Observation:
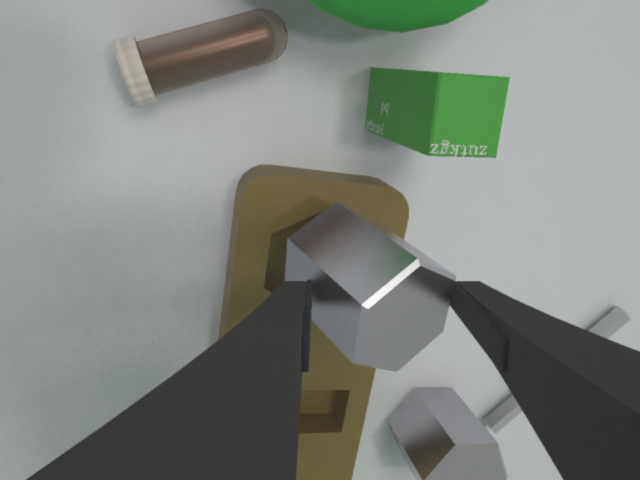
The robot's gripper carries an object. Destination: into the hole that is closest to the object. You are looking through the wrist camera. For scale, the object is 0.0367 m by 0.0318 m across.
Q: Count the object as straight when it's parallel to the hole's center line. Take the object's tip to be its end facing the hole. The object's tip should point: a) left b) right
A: b
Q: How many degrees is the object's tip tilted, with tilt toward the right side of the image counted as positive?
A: -18°
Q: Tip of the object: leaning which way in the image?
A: Left
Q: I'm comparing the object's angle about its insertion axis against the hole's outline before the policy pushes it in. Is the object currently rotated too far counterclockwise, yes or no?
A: Yes.
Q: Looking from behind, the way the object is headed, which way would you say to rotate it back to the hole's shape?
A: Clockwise.
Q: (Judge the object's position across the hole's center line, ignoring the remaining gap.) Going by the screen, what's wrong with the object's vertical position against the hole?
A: It's high
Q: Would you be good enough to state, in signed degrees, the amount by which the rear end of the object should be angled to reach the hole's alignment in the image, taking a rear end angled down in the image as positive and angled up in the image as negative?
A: -10°
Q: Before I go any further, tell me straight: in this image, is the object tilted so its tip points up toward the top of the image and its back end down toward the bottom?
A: Yes
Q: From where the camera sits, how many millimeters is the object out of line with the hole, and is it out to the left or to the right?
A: 1 mm, to the right
